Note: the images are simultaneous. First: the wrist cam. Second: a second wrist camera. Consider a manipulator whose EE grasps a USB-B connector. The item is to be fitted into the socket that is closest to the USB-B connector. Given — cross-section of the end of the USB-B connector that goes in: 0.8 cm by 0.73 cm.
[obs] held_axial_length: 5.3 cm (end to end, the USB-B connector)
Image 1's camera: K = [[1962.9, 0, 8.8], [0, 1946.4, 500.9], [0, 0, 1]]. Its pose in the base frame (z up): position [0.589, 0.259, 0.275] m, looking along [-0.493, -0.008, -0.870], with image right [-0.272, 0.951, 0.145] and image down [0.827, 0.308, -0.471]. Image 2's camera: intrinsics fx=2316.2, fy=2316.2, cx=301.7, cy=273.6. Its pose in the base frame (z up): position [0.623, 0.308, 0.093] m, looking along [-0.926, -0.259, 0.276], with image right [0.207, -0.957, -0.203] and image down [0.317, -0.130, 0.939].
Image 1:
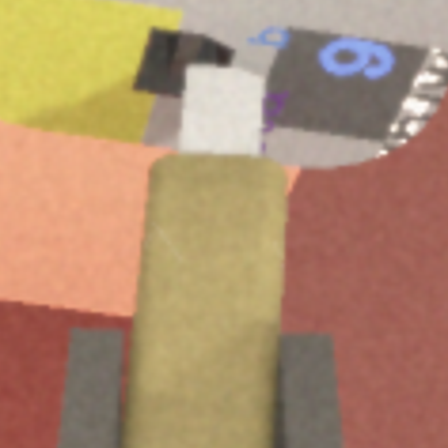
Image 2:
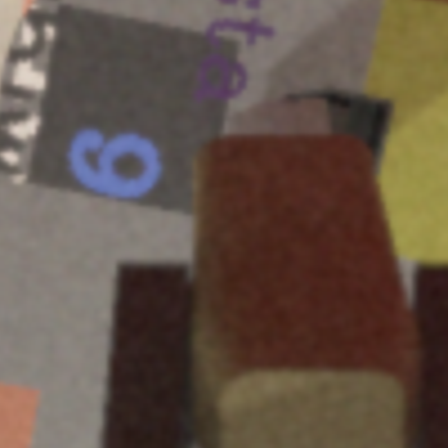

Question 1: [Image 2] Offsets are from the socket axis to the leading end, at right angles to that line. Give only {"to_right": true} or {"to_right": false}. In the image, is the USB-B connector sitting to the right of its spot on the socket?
{"to_right": false}
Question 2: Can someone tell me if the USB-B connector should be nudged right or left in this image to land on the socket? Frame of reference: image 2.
It should be nudged right.
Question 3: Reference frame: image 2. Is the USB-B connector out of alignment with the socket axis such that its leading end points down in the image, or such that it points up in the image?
Up
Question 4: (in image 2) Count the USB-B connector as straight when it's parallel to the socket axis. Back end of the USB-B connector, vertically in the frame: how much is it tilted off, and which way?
4°, down
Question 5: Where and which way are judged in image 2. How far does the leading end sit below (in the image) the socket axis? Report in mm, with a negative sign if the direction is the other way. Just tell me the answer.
-0.6
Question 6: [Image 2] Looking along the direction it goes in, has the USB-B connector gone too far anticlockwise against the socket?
Yes
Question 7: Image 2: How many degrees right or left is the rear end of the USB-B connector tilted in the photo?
3° right.
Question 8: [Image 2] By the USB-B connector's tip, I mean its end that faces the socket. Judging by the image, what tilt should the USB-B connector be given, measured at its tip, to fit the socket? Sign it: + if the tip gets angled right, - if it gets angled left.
3°
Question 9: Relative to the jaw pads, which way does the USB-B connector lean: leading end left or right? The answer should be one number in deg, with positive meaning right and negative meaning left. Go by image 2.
-3
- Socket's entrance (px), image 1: [184, 65]
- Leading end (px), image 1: [224, 95]
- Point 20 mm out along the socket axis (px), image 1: [179, 230]
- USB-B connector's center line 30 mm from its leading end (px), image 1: [205, 340]
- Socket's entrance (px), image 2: [328, 147]
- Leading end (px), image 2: [276, 150]
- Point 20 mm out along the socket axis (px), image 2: [331, 215]
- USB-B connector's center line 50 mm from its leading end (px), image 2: [309, 417]
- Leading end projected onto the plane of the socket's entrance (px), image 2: [277, 140]
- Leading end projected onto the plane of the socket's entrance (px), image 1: [224, 70]
